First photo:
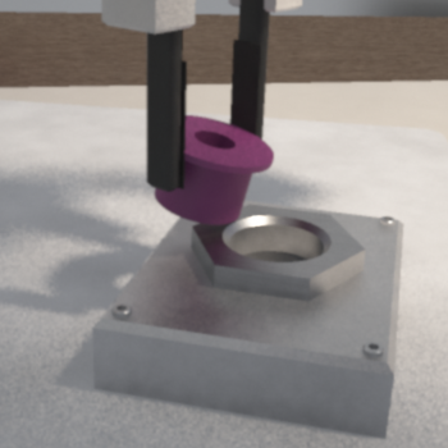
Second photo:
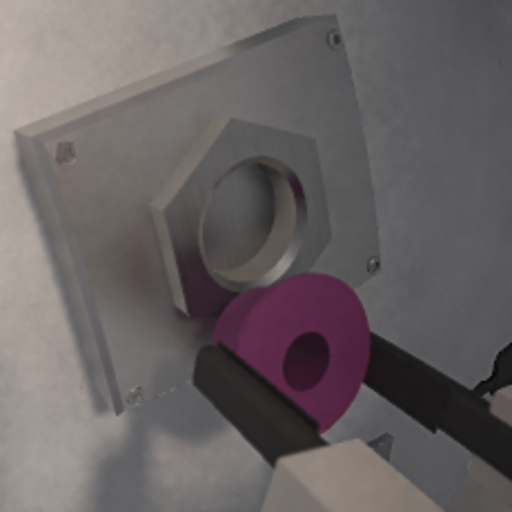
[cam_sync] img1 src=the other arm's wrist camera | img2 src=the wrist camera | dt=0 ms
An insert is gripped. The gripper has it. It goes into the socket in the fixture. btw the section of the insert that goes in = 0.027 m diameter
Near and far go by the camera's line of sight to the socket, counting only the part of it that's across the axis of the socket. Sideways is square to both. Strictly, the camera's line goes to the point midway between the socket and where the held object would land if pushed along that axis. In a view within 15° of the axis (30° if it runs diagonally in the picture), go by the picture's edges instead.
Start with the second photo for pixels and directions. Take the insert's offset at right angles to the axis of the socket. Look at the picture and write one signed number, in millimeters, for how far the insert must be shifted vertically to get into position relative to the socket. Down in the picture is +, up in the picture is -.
-23 mm
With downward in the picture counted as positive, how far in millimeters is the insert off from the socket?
+23 mm
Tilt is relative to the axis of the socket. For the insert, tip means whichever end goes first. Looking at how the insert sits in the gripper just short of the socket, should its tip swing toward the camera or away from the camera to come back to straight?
Its tip should swing 10° toward the camera.
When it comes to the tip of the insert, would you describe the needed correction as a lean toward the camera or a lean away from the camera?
Toward
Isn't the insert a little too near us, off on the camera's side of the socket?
No
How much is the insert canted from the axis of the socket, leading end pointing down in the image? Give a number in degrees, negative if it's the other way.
8
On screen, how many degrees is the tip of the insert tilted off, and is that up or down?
8°, down
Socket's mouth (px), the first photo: (277, 237)
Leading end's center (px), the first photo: (197, 202)
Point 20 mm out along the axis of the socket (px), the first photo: (281, 173)
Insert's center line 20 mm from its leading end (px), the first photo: (214, 143)
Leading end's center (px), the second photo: (259, 342)
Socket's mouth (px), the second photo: (256, 225)
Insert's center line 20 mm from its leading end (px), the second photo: (304, 360)
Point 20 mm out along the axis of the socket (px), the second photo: (307, 247)
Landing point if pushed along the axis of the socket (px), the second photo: (249, 335)
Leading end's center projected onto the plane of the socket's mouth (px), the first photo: (197, 216)
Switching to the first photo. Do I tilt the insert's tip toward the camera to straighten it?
Yes.
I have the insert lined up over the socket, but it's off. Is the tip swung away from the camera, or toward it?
Away from the camera.
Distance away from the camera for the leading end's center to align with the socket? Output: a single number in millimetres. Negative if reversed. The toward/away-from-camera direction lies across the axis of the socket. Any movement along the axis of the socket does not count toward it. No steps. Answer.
-12
